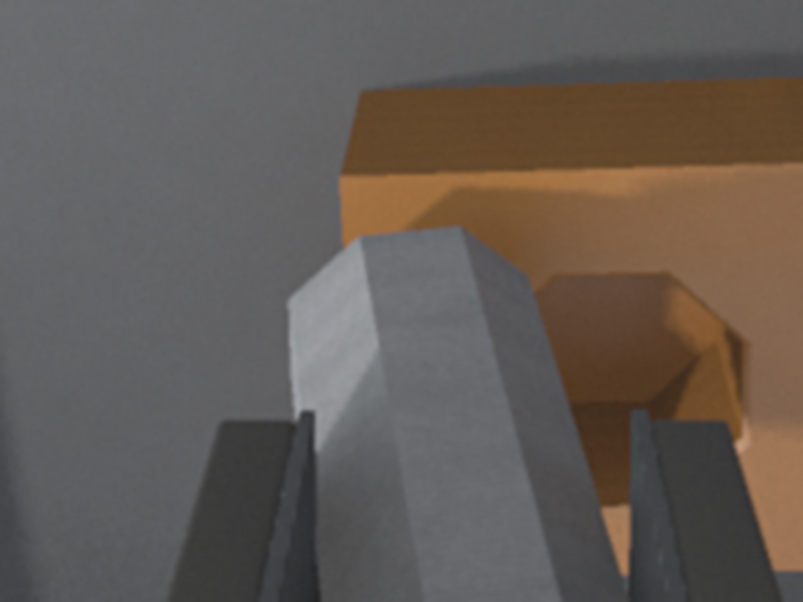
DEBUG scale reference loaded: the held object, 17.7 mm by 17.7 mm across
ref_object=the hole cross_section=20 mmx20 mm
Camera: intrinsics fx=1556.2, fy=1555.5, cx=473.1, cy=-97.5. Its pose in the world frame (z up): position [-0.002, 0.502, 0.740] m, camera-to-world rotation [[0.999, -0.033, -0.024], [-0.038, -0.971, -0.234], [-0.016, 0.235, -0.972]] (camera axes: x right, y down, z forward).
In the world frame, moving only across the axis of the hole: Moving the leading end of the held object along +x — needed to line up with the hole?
Yes
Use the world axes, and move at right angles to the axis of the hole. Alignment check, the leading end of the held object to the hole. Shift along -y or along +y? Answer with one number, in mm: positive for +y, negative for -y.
-9
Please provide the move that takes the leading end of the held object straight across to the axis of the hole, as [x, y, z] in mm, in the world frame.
[15.5, -8.8, 0.0]
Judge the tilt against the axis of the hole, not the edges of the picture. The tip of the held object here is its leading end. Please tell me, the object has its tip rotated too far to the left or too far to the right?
Too far to the left.
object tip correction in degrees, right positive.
11
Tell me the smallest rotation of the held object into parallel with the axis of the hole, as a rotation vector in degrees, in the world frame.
[-14, -11, 0]
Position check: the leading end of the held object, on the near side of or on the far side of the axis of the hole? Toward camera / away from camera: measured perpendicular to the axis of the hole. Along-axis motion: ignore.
Near side
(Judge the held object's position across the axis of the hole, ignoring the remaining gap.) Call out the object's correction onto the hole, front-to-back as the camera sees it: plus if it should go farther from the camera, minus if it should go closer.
+9 mm
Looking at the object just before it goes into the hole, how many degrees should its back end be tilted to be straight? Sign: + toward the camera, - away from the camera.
+14°
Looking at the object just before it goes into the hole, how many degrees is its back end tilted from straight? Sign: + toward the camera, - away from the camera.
-14°
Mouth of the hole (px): [613, 397]
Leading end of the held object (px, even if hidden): [407, 315]
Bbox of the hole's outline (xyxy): [483, 278, 743, 511]
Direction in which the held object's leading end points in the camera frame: [-0.18, -0.45, 0.87]
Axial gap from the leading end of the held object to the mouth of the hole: 3 mm
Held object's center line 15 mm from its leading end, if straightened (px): [394, 428]
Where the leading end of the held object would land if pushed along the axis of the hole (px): [409, 299]
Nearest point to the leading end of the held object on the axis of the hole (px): [616, 416]
